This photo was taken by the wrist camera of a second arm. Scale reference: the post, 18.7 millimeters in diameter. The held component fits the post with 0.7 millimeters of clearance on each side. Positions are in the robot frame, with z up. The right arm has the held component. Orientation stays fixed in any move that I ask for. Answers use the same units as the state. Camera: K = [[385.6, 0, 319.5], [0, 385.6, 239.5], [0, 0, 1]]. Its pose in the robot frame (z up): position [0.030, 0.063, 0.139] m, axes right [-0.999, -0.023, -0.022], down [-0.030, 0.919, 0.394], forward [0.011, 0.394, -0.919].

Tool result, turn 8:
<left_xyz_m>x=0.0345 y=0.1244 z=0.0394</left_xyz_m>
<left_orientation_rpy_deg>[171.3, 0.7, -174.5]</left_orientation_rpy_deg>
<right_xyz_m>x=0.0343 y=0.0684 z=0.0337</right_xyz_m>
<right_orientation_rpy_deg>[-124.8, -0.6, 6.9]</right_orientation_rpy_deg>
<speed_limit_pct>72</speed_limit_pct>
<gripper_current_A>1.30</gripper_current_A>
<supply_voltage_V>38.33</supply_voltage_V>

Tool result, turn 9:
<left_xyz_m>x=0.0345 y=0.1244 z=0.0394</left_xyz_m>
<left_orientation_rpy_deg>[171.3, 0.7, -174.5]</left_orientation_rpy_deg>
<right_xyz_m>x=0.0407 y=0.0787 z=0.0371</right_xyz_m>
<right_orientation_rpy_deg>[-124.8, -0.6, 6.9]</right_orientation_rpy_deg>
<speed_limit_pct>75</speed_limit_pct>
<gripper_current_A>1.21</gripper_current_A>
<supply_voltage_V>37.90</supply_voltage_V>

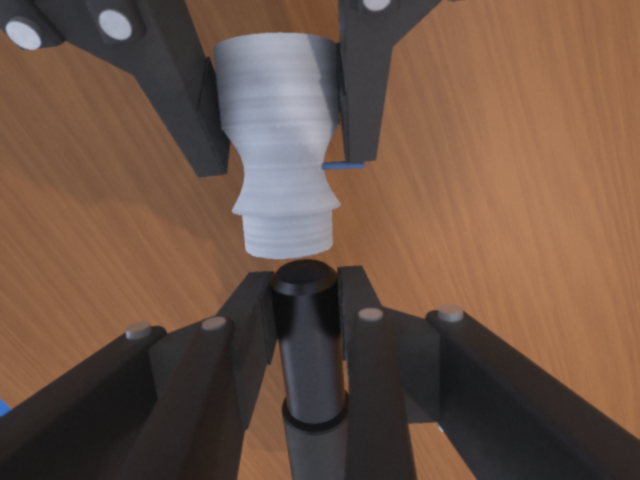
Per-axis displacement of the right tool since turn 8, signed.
x=0.0064 y=0.0103 z=0.0034
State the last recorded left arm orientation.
[171.3, 0.7, -174.5]
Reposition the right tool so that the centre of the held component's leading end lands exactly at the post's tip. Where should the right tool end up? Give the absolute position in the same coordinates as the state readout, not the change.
x=0.0370 y=0.0853 z=0.0387
